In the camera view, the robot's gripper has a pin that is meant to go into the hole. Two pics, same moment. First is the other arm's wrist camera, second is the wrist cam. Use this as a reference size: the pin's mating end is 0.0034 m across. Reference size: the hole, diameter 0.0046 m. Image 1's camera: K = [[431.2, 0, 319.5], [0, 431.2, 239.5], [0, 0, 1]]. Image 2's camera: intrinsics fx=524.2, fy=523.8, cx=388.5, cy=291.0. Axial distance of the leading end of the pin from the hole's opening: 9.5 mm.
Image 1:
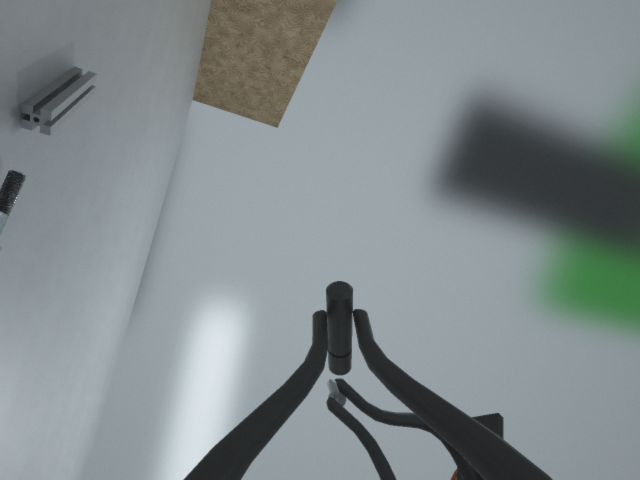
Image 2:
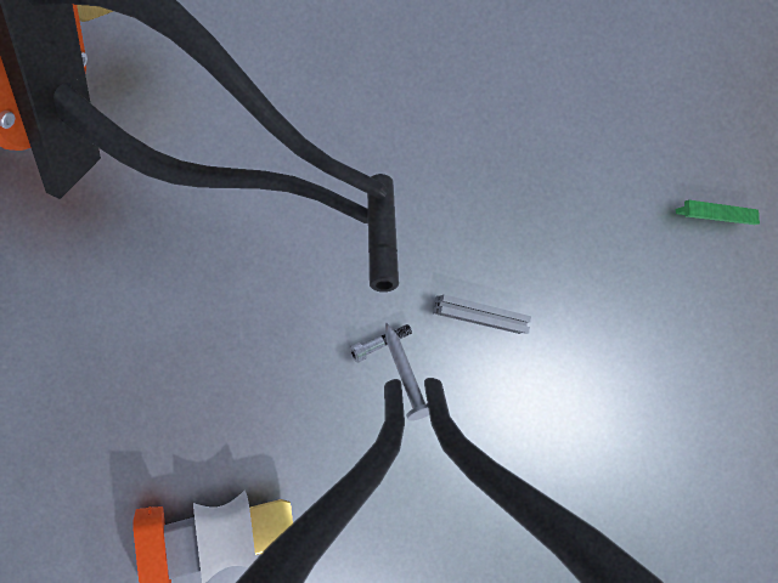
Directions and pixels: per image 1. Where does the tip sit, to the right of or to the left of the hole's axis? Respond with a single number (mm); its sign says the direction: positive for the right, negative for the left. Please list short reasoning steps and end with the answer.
Tip at [330, 379], hole at [339, 366]
Gap along the axis ≈ 9.5 mm
Pushed straight in, it lands at [329, 363]
Its miss has a component of 10.0 px to the left
Scale that way ≈ 2.88 px/mm
Offset = 10.0 / 2.88 = 3.5 mm
Answer: -3.5
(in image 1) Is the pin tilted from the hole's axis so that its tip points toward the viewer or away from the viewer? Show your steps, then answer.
Tip at [330, 379]
20 mm back along its center line: [335, 395]
If it were straight, that would be at [331, 409]
The difference has a component of 13.1 px away from the viewer
At about 2.31 px/mm, that's 13.1 / 2.31 = 5.7 mm
Its back end leans asin(5.7 / 20) = 17° that way, so its tip points toward the viewer
Answer: Toward
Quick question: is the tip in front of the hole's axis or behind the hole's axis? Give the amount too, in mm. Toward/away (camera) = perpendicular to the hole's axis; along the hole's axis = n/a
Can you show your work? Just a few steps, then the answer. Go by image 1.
Image 1: tip at [330, 379], hole at [339, 366]
Image 2: tip at [386, 322], hole at [384, 285]
Let g be the gap along the axis, d the offset away from image 1's camera, and s the offset to the right in image 1
s ≈ -3.5 mm
In image 1 it looks 4.7 mm out along the axis: 0.58 g - 0.81 d - 0.02 s = 4.7
In image 2 it looks 10.0 mm out along the axis: 0.85 g + 0.15 d - 0.5 s = 10.0
Solving: g = 9.5 mm, d = 1.1 mm
Answer: 1.1 mm behind
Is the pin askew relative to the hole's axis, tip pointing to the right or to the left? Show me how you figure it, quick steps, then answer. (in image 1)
Tip at [330, 379]
20 mm back along its center line: [335, 395]
If it were straight, that would be at [331, 409]
The difference has a component of 4.7 px to the right
At about 2.53 px/mm, that's 4.7 / 2.53 = 1.9 mm
Its back end leans asin(1.9 / 20) = 5° that way, so its tip points to the left
Answer: Left
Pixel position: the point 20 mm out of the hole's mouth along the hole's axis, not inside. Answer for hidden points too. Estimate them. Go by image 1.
[340, 398]
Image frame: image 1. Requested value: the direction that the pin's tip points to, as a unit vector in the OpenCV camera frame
[-0.13, -0.58, -0.81]
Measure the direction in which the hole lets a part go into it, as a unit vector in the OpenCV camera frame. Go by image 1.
[-0.03, -0.79, -0.61]
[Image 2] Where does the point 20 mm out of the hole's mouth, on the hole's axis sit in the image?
[386, 353]
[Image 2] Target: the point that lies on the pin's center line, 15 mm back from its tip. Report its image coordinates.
[405, 372]
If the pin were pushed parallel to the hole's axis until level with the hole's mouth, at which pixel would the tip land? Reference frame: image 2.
[384, 292]
